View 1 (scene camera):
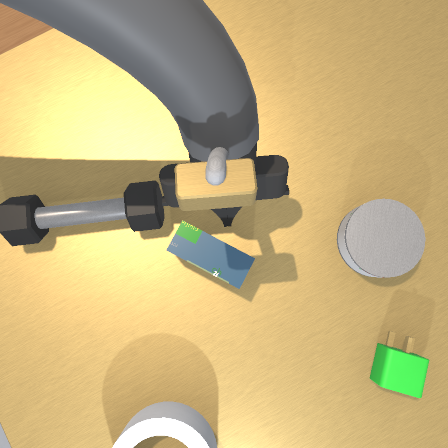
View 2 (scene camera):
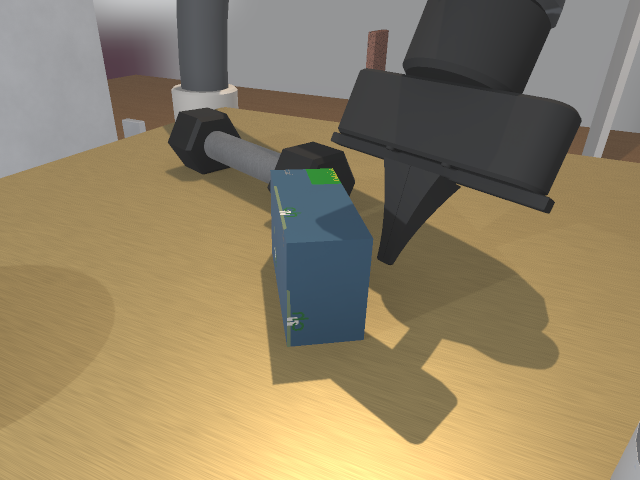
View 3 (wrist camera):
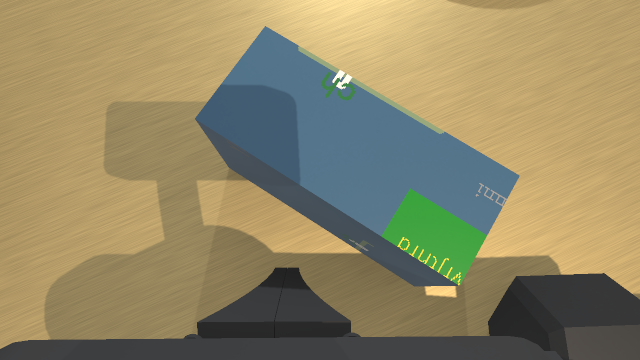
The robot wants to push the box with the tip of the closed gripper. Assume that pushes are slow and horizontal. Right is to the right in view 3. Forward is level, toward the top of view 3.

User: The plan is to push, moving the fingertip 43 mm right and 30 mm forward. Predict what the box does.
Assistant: It slides, and turns counterclockwise by about 35° (seen from above).
